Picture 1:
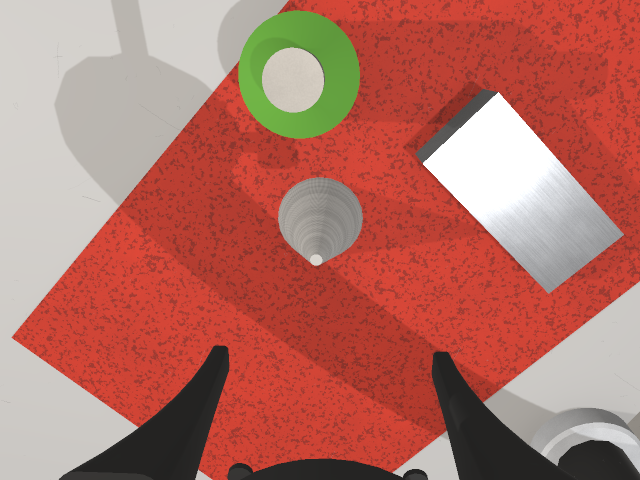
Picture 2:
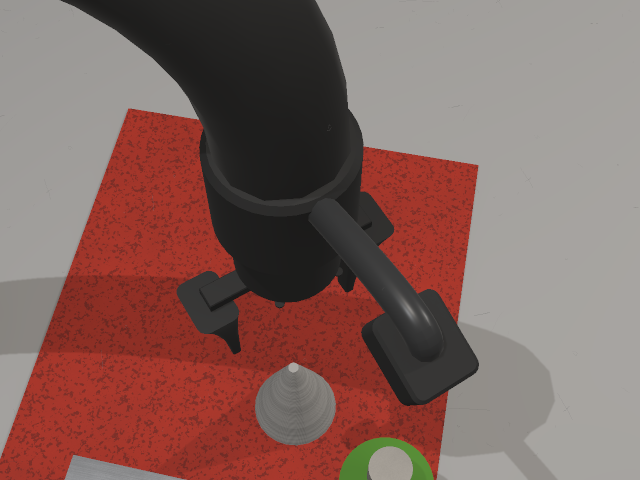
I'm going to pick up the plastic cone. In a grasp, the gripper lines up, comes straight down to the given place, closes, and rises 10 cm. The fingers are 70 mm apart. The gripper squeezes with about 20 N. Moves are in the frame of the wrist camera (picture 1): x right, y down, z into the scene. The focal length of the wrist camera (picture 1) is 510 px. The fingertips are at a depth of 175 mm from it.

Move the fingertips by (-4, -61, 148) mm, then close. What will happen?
The fingers miss it, and close on air.

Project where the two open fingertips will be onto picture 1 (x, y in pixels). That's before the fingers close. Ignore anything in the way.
(264, 208) and (374, 210)

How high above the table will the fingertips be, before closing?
58 mm

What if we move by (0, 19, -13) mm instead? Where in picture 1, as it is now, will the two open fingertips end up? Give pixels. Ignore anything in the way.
(221, 425) and (441, 432)

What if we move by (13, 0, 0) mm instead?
(266, 357) and (470, 363)
